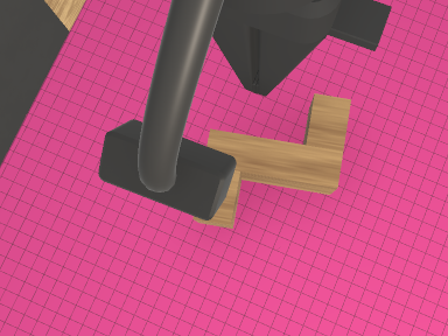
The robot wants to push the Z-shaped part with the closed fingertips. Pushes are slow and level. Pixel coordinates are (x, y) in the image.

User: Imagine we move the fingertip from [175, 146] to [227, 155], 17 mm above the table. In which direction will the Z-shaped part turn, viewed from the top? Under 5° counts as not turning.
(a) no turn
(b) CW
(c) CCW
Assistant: a
